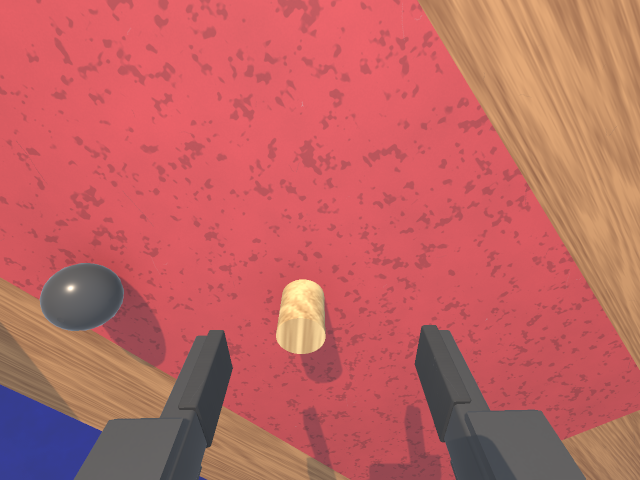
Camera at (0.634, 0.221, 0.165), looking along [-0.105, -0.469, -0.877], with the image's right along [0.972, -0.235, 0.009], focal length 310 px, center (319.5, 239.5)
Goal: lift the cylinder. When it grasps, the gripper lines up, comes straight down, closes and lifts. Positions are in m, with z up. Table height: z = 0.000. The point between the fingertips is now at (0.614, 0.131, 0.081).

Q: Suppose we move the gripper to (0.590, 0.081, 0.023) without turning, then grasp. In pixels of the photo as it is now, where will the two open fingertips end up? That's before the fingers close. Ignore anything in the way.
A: (245, 337) and (359, 334)

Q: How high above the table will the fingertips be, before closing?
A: 0.023 m

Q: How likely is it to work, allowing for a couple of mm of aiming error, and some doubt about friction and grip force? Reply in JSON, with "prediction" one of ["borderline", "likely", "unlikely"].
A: {"prediction": "likely"}
